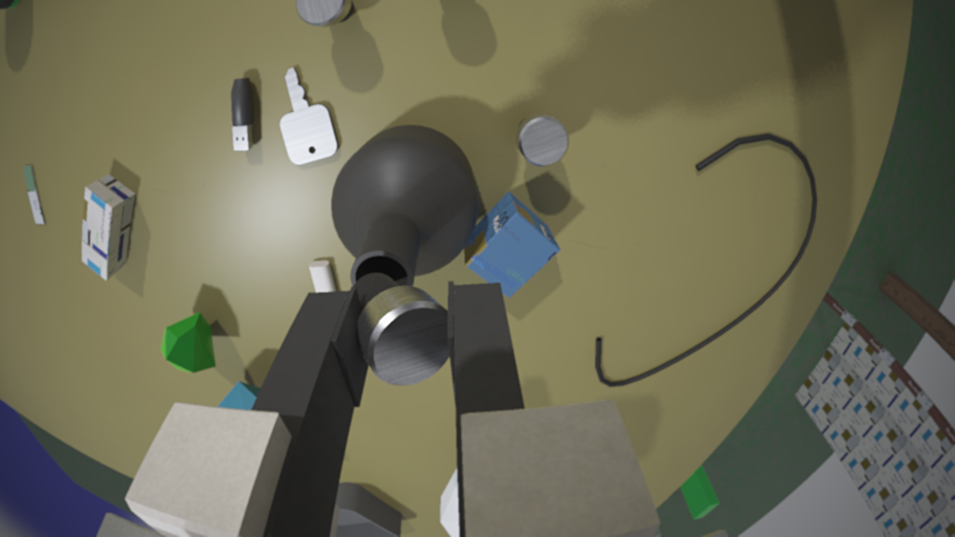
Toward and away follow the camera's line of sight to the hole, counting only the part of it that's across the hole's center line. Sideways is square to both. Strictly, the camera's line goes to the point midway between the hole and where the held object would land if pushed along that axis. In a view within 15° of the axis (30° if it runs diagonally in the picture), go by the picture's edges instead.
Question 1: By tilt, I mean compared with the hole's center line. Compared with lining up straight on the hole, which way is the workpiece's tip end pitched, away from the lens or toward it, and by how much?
Away from the lens, 18°

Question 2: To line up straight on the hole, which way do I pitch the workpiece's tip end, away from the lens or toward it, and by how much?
Toward the lens, 18°

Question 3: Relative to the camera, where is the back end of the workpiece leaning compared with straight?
Toward the camera

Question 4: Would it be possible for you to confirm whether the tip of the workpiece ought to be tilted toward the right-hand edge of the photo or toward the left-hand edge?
It ought to be tilted toward the right-hand edge.

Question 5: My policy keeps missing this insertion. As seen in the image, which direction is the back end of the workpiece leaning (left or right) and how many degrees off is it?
Right, 25 degrees

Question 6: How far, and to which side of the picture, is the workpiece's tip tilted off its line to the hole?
25° to the left

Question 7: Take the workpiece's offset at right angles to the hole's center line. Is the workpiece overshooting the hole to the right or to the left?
left

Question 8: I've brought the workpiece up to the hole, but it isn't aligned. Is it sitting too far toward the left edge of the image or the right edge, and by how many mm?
The left edge, 1 mm
